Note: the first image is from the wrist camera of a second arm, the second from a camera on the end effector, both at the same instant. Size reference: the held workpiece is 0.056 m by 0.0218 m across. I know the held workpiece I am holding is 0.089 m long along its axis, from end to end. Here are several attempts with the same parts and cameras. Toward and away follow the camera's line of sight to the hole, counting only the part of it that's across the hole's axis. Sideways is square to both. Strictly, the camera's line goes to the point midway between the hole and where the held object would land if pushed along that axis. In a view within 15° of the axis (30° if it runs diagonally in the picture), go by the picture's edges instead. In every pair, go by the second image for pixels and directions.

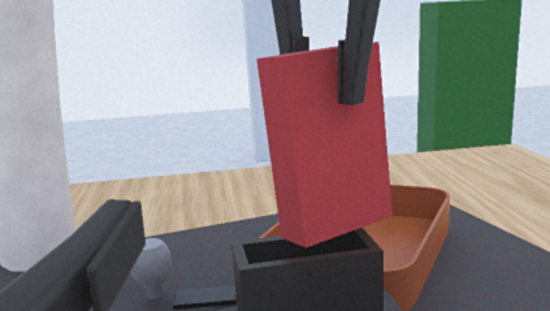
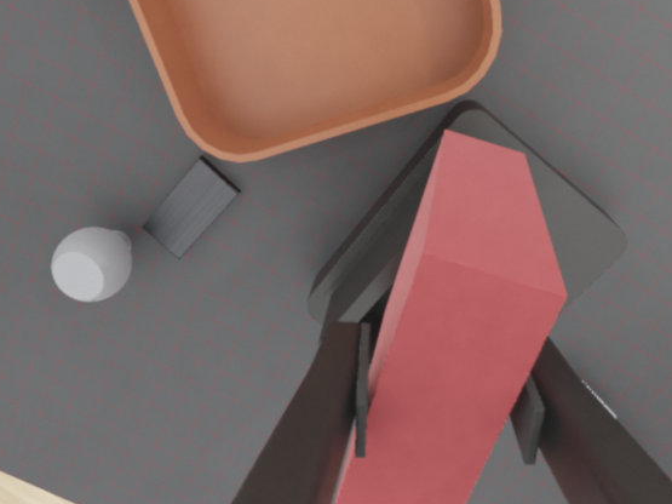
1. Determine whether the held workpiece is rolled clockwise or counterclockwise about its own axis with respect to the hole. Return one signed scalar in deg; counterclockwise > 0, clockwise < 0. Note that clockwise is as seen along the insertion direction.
22
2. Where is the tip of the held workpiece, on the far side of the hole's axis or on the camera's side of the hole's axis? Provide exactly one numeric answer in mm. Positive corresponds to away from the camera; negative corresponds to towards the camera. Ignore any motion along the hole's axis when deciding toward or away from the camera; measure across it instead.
-21.1
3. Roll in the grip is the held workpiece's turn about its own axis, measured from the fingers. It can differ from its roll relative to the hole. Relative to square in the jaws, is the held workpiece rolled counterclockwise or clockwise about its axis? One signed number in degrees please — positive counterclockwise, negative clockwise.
-14
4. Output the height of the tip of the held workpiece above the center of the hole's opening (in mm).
4.1

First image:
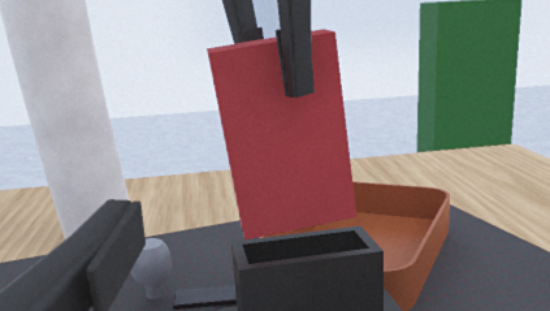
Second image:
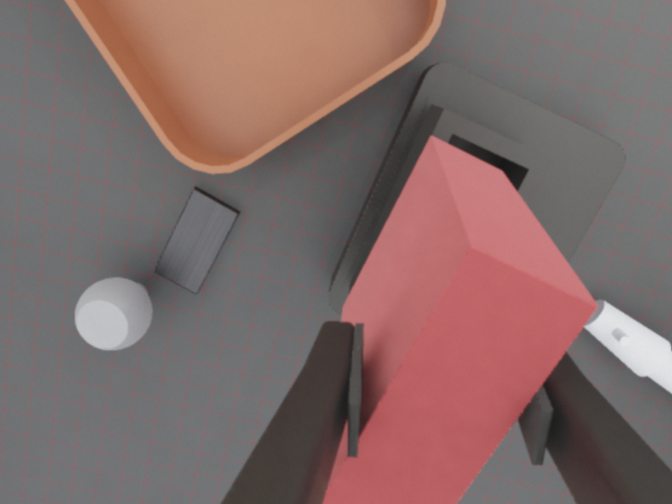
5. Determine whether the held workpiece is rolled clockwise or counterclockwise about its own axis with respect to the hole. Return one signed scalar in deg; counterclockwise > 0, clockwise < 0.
-2
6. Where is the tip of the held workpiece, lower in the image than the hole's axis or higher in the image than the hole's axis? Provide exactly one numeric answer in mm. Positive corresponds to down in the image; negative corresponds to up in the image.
-2.8
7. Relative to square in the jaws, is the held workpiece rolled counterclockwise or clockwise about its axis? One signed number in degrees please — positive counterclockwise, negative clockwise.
-24
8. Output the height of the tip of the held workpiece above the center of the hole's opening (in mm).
10.3

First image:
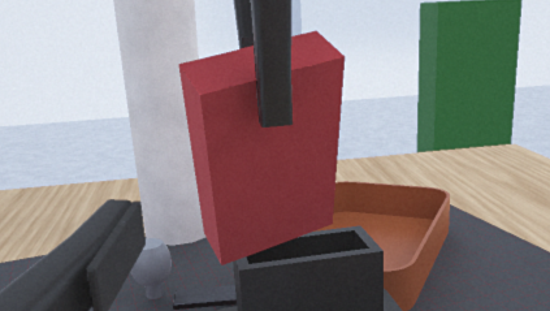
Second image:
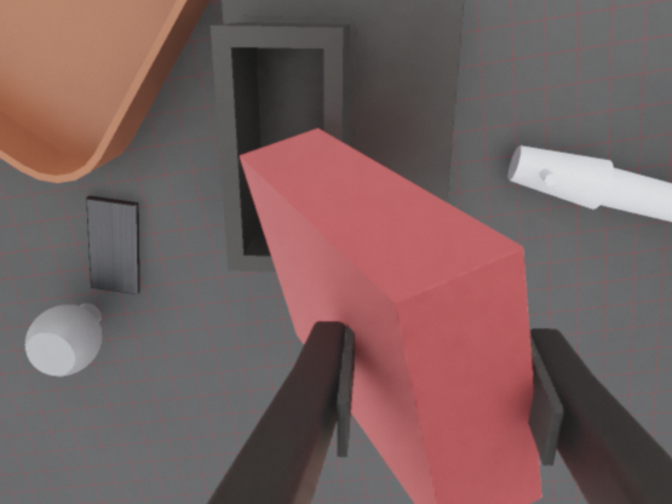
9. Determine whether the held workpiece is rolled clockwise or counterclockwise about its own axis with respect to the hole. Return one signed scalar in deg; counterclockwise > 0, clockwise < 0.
15
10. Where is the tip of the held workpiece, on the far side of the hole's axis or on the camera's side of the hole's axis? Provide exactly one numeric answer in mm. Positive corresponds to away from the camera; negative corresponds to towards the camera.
12.8
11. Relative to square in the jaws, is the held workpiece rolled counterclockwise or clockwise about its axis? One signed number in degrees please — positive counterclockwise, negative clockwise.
14
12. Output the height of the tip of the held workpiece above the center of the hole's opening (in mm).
14.9
